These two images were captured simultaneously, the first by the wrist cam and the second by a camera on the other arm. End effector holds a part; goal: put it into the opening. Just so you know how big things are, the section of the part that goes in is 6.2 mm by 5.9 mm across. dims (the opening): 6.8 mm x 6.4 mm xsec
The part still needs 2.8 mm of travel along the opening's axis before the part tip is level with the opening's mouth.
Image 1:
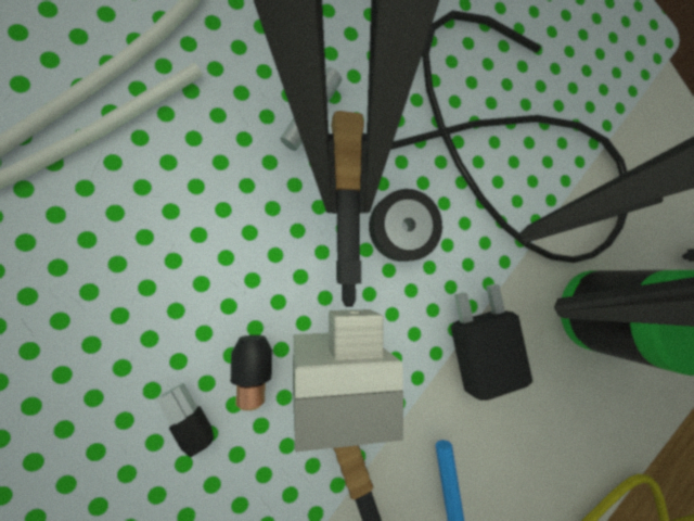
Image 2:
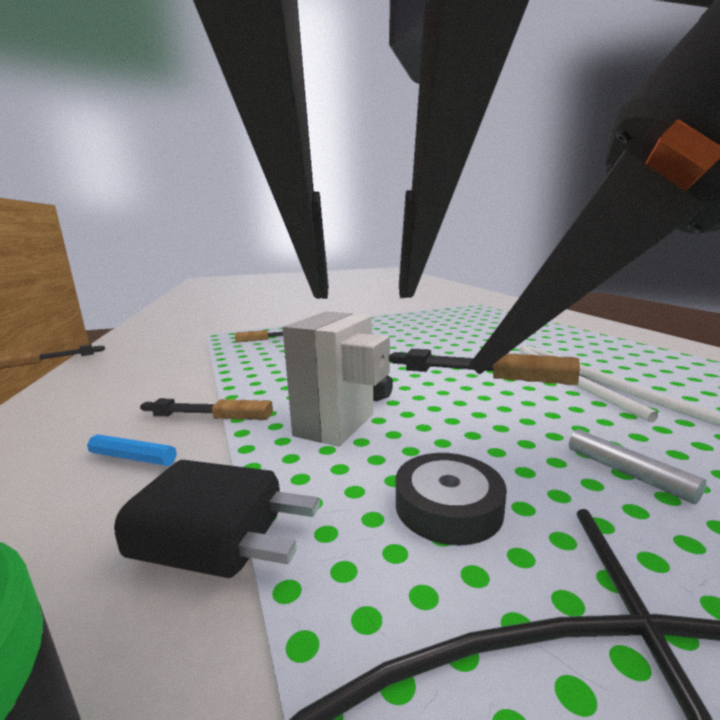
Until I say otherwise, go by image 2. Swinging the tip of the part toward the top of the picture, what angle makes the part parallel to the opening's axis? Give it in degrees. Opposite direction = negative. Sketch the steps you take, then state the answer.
Tip at [389, 357]
50 mm back along its center line: [494, 365]
If it were straight, that would be at [494, 370]
The difference has a component of 5.2 px toward the top of the picture
At about 2.26 px/mm, that's 5.2 / 2.26 = 2.3 mm
Its tail end leans asin(2.3 / 50) = 3° that way, so its tip points toward the bottom of the picture
So: 3
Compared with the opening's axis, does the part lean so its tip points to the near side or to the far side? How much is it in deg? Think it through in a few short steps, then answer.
If it were straight, the part would be seen about 69° from end-on
It's seen about 69° from end-on
Its tail end leans 69 - 69 = 0°
So: 0°
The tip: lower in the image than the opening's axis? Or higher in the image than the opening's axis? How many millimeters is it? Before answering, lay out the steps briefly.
Tip at [389, 357], opening at [382, 360]
Gap along the axis ≈ 2.8 mm
Pushed straight in, it lands at [384, 357]
Its miss has a component of 3.6 px toward the top of the picture
Scale that way ≈ 2.01 px/mm
Offset = 3.6 / 2.01 = 1.8 mm
So: Higher, 1.8 mm
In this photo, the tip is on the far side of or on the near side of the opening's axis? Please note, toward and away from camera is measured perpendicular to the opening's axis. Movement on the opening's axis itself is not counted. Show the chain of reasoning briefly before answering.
Image 2: tip at [389, 357], opening at [382, 360]
Image 1: tip at [349, 306], opening at [354, 312]
Let g be the gap along the axis, d the offset away from image 2's camera, and s the offset downward in image 2
s ≈ -1.8 mm
In image 2 it looks 3.4 mm out along the axis: 0.92 g + 0.38 d = 3.4
In image 1 it looks -2.4 mm across the axis (right is positive): -0.99 d + 0.12 s = -2.4
Solving: g = 2.8 mm, d = 2.2 mm
So: Far side
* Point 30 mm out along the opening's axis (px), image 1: [354, 244]
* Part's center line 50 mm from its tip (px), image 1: [348, 191]
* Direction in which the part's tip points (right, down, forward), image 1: [0.01, 1.00, 0.00]
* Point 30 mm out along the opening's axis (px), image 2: [441, 368]
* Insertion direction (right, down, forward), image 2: [-0.89, -0.11, 0.43]
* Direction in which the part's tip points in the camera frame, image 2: [-0.90, -0.07, 0.43]
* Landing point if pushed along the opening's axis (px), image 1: [349, 313]
